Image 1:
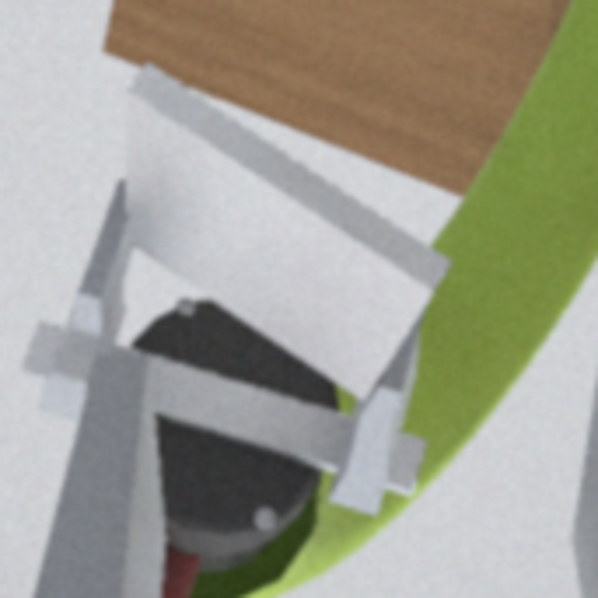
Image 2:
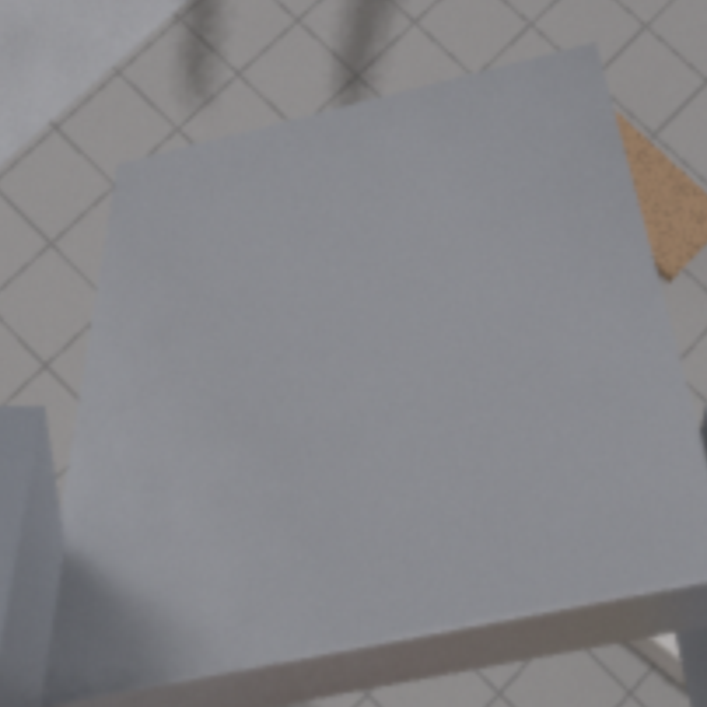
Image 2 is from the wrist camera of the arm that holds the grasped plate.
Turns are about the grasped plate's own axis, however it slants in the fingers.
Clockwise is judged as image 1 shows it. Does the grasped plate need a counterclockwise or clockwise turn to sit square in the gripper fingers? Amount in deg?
Counterclockwise, 17.1 degrees
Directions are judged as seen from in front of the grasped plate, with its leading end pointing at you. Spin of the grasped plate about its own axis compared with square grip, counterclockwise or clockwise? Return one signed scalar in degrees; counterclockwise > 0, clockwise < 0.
-17.1
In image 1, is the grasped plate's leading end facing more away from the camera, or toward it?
Toward
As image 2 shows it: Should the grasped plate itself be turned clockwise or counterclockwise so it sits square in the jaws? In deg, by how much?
Clockwise, 17.1 degrees
